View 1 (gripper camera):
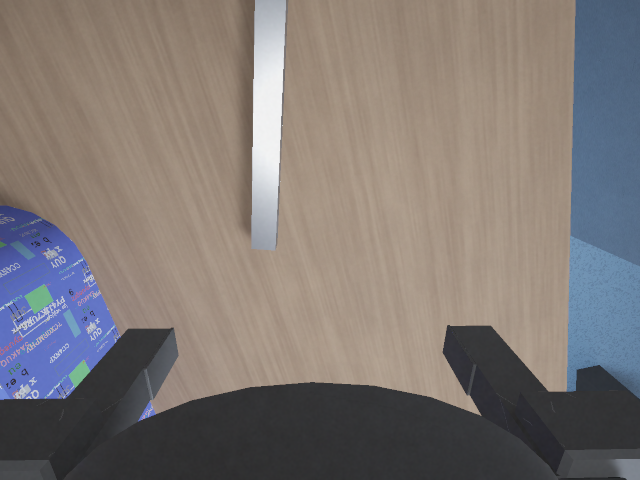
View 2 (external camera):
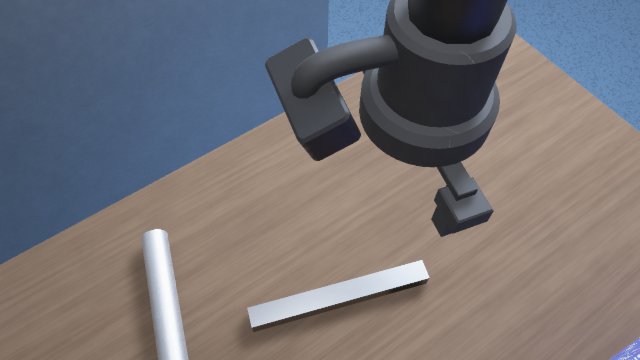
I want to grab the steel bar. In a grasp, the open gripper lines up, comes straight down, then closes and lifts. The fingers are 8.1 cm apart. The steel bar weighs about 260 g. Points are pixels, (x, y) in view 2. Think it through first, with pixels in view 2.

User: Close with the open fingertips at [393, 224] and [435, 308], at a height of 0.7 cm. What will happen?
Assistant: Way in: clear.
The fingers overlap it by 0.7 cm from their tips.
Width at the pads: 1.5 cm
Once gripped, the pads press on it head-on.
Weight: about 260 g
Center of mass: [339, 295], 6.9 cm horizontally from the middle of where it's gripped
The pads can hold that.
Answer: It's held firmly, and lifts cleanly.
